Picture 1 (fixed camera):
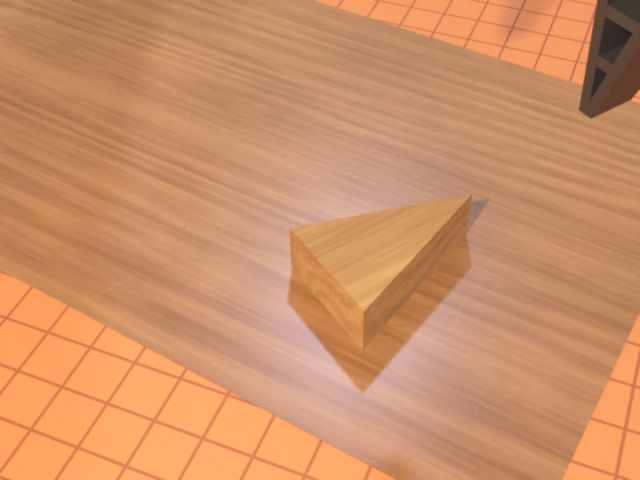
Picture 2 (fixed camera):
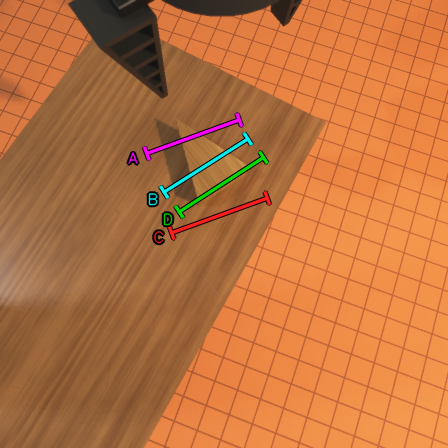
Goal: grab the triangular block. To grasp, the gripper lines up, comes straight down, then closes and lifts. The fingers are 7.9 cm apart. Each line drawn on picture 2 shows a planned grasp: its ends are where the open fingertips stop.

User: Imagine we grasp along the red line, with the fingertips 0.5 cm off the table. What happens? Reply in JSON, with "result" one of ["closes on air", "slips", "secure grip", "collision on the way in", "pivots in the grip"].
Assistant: {"result": "closes on air"}
